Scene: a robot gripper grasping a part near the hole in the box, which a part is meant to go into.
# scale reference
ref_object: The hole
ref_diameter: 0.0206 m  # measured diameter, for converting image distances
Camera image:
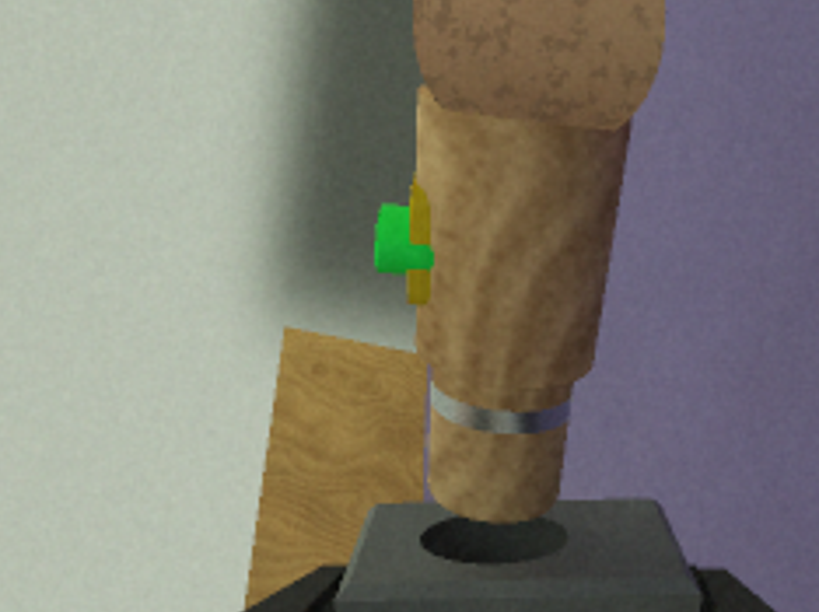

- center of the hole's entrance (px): [494, 536]
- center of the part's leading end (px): [493, 491]
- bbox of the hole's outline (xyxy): [419, 512, 568, 564]
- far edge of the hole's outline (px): [493, 512]
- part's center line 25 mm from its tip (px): [508, 310]
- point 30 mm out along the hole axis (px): [487, 310]
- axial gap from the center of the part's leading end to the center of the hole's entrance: 5.8 mm
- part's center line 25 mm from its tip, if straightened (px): [487, 301]

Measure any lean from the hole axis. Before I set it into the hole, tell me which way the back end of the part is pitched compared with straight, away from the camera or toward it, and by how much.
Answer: Toward the camera by 10.0°

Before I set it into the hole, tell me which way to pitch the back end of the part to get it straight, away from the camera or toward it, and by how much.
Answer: Away from the camera by 10.0°

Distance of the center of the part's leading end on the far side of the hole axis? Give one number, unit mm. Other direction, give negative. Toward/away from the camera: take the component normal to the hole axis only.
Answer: 2.0

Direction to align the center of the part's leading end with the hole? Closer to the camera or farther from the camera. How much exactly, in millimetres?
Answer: 2.0 mm closer

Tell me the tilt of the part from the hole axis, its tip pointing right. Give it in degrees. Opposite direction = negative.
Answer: -5.9

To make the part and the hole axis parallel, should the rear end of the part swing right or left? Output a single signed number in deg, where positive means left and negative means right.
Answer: 5.9
